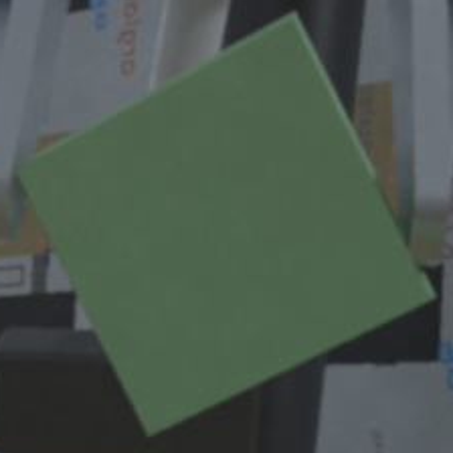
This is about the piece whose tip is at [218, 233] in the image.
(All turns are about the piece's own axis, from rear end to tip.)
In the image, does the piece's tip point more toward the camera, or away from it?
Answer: toward
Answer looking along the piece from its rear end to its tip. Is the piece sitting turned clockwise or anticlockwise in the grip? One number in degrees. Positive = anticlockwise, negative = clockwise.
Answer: -30.7
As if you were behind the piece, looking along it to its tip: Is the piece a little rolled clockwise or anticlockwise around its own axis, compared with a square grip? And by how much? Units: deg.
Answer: clockwise, 30.7 degrees
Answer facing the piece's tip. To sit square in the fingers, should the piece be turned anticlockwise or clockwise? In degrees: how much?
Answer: clockwise, 30.7 degrees
